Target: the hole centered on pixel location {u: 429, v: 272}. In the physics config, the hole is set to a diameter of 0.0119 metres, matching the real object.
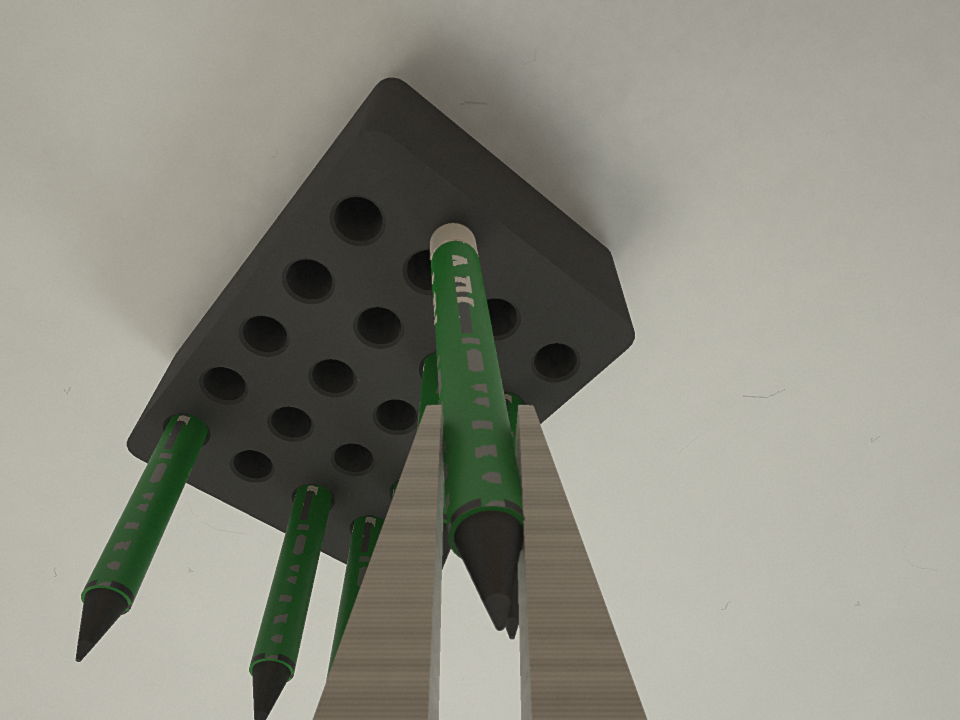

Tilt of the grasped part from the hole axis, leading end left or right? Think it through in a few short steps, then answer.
Leading end at (452,243)
50 mm back along its center line: (465,349)
If it were straight, that would be at (445,361)
The difference has a component of 19.2 px right
At about 5.18 px/mm, that's 19.2 / 5.18 = 3.7 mm
Its rear end leans asin(3.7 / 50) = 4° that way, so its leading end points left
Final answer: Left
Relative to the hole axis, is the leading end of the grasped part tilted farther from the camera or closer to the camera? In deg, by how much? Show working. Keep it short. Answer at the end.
If it were straight, the grasped part would be seen about 27° from end-on
It's seen about 24° from end-on
Its rear end leans 27 - 24 = 3° closer to the camera, so its leading end points farther from the camera
Final answer: 3 degrees farther
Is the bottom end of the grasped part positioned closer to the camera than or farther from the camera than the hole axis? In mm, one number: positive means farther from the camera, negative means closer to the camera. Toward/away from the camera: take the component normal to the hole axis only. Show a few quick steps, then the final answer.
Leading end at (452,243), hole at (429,272)
Gap along the axis ≈ 0.6 mm
Pushed straight in, it lands at (452,241)
Its miss has a component of 32.4 px closer to the camera
Scale that way ≈ 3.54 px/mm
Offset = 32.4 / 3.54 = 9.2 mm
Final answer: -9.2
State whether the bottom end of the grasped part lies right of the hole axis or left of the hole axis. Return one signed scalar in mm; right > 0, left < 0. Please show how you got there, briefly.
Leading end at (452,243), hole at (429,272)
Gap along the axis ≈ 0.6 mm
Pushed straight in, it lands at (452,241)
Its miss has a component of 20.5 px right
Scale that way ≈ 3.99 px/mm
Offset = 20.5 / 3.99 = 5.1 mm
Final answer: 5.1
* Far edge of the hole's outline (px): (427,292)
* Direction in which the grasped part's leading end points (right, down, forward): [-0.08, -0.54, 0.84]
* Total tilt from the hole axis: 6 degrees
